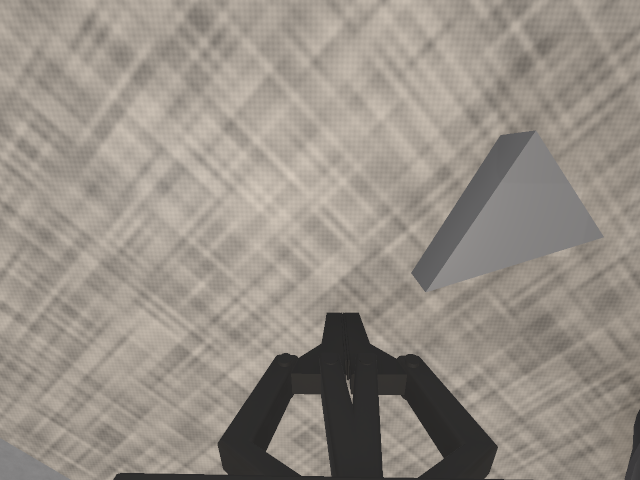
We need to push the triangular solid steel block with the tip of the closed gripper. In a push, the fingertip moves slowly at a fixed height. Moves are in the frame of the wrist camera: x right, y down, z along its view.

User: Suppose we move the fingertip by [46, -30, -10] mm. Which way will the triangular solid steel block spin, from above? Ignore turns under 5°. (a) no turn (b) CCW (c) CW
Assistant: b

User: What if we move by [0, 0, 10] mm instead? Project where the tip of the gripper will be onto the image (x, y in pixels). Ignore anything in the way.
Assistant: [340, 314]

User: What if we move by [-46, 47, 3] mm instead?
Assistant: [240, 422]

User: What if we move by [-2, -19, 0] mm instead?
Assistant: [337, 278]
